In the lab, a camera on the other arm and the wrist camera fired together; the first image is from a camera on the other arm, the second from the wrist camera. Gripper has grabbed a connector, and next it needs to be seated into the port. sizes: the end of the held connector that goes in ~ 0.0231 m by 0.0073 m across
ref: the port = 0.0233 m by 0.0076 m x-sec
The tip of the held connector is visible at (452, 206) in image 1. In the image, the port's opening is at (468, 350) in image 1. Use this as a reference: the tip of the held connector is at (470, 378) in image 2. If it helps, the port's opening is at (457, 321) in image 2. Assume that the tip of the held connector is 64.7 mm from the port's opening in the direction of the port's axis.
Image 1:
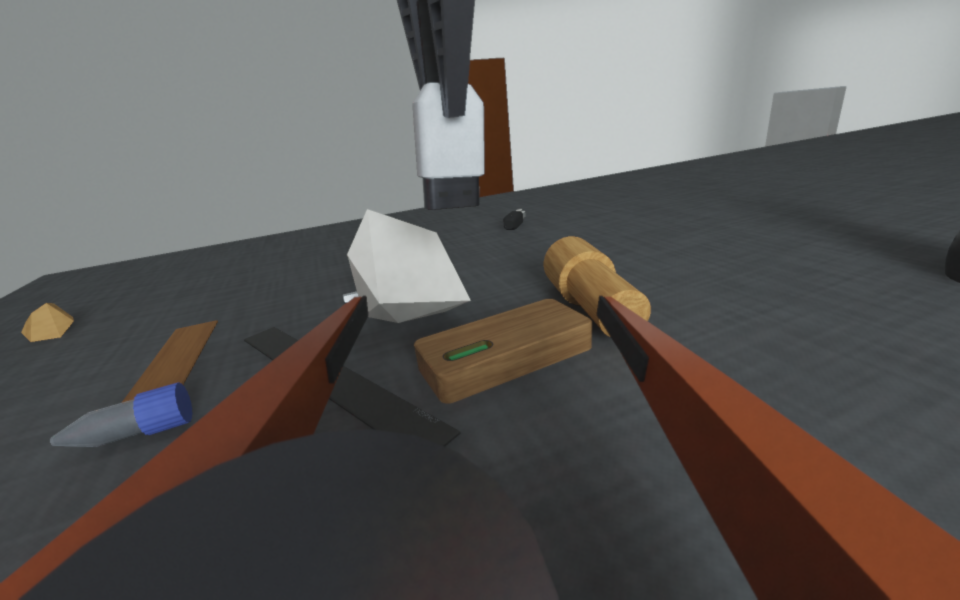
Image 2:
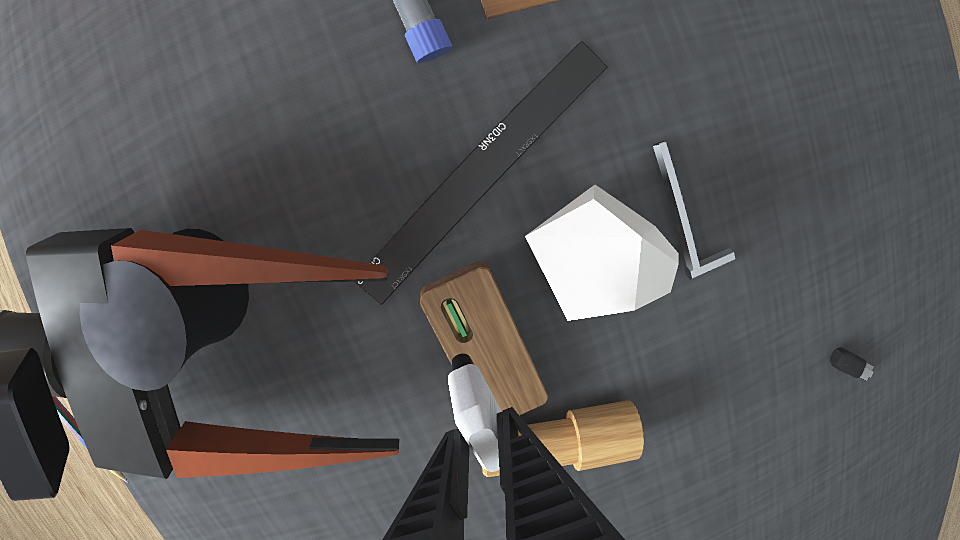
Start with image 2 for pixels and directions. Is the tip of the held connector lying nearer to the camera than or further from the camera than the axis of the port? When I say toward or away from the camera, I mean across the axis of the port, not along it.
Further
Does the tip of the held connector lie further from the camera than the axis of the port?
Yes
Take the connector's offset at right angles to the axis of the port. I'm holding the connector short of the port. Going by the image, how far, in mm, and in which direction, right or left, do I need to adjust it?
2.1 mm, left
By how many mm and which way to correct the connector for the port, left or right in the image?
2.1 mm left
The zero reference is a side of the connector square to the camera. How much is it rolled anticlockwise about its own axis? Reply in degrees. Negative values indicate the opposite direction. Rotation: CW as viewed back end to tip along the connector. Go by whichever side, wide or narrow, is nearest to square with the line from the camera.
+12.3
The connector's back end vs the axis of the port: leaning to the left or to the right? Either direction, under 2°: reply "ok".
Right
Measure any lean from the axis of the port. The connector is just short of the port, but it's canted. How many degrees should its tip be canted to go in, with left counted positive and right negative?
-2.6°
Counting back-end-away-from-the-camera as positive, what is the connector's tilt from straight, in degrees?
5.4 degrees
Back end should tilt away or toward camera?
toward
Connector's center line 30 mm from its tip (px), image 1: (449, 125)
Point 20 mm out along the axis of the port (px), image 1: (463, 310)
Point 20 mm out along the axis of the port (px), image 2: (458, 334)
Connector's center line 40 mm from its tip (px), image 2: (487, 444)
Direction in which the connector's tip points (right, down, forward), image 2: [-0.14, -0.30, 0.94]
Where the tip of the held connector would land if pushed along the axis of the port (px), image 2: (461, 323)
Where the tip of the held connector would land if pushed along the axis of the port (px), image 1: (470, 347)
